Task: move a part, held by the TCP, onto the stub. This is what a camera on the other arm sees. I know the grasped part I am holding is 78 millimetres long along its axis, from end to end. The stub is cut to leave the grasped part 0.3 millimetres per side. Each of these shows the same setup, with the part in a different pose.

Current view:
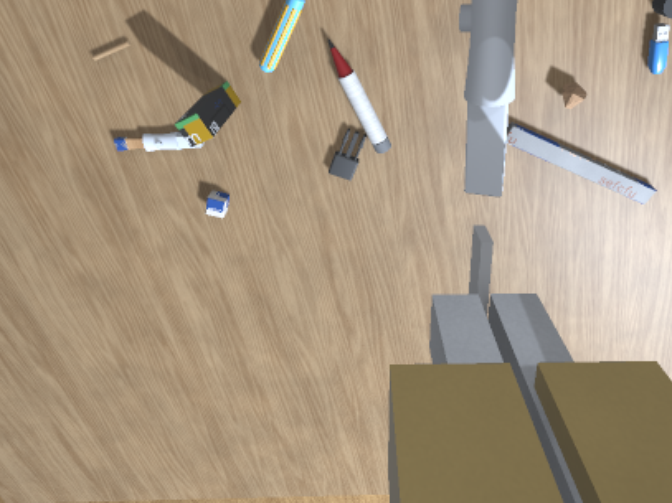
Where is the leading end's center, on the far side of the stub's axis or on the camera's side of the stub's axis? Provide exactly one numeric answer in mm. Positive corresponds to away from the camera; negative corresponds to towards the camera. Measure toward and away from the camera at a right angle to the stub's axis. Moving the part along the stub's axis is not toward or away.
1.2
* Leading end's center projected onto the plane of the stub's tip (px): [481, 230]

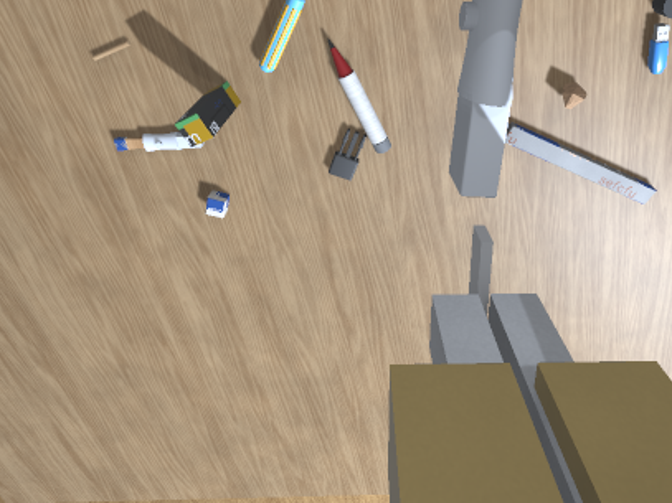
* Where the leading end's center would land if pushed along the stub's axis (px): [467, 233]

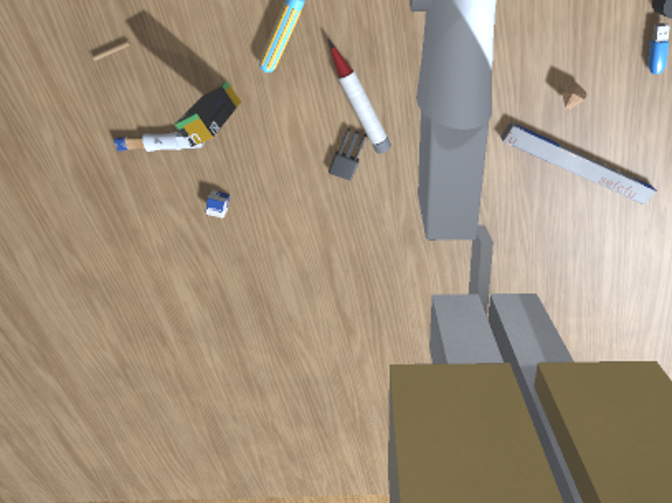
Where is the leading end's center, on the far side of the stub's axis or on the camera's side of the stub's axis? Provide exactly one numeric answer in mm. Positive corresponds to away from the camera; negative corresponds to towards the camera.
-26.8
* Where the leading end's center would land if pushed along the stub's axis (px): [440, 310]

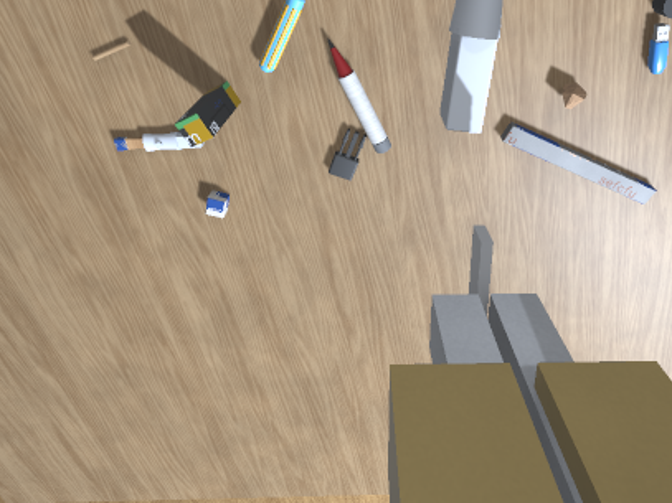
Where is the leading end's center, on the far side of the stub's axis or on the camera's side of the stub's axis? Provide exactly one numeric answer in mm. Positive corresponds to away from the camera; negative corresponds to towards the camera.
5.1
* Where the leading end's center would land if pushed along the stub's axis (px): [453, 218]

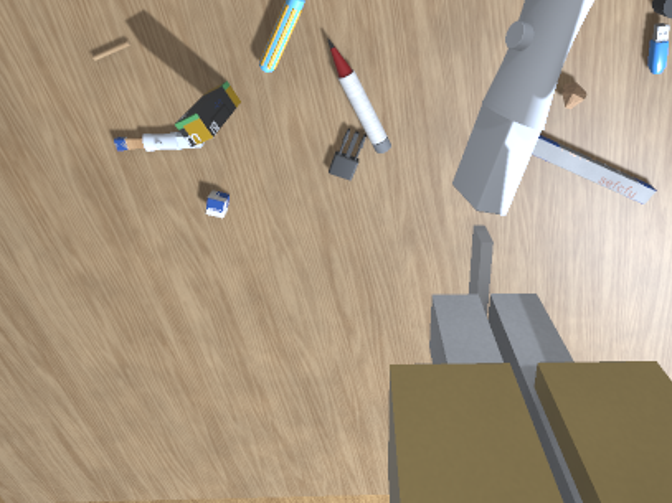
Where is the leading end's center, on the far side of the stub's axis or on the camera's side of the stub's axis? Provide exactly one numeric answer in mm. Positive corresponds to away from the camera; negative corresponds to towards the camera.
-0.5
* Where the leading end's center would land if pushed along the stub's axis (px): [475, 233]

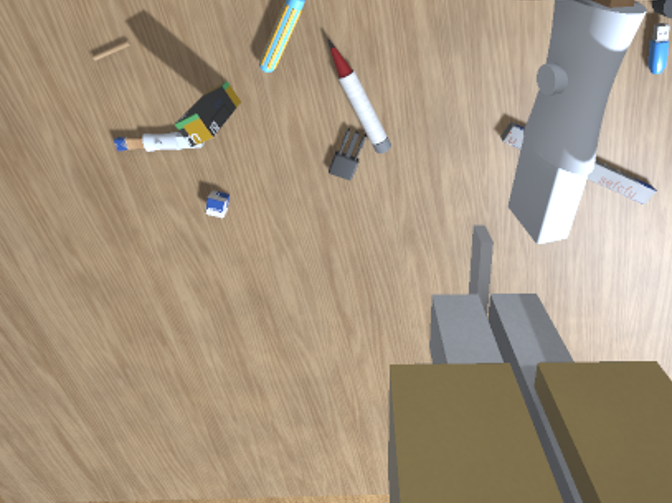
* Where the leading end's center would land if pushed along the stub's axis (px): [534, 234]

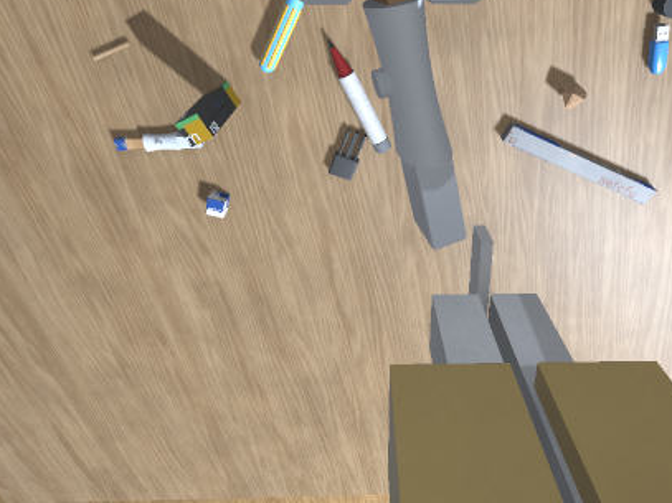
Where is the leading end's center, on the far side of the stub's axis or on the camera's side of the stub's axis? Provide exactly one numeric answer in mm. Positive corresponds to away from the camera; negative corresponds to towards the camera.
-5.1
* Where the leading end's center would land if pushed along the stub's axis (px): [438, 240]

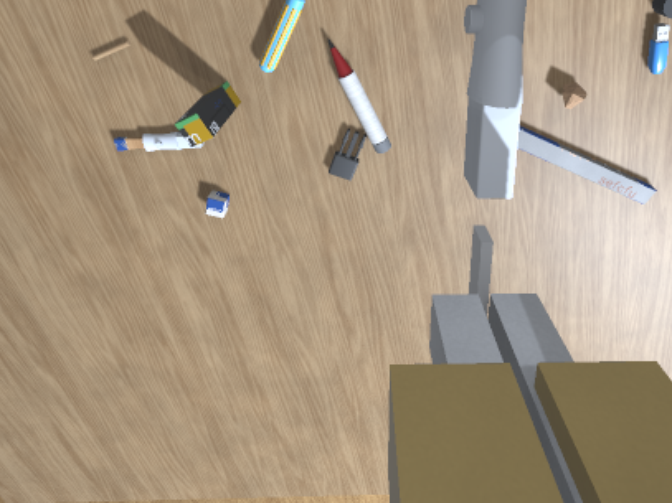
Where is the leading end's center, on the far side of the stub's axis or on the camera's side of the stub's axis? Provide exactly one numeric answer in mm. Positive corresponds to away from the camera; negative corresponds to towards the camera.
0.0
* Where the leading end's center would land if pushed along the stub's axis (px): [483, 233]
